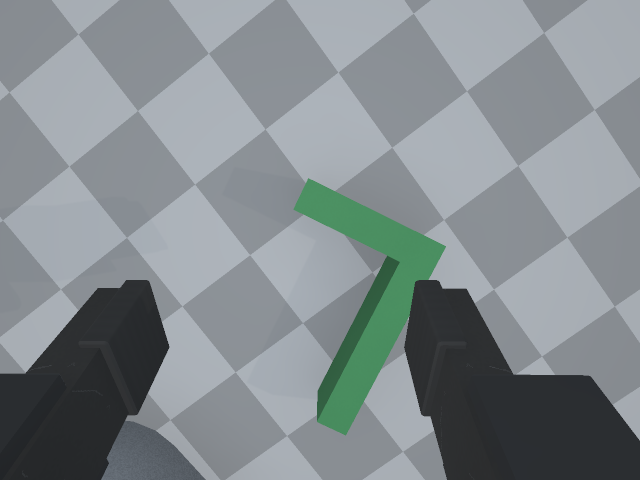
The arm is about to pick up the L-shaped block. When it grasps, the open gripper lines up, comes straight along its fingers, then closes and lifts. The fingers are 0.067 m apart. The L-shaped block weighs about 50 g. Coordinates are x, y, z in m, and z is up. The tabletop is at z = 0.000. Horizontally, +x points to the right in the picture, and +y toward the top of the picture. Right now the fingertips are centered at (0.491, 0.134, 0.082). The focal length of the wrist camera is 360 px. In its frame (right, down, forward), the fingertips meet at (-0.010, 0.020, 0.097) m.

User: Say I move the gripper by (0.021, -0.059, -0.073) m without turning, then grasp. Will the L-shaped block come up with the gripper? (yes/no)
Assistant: yes
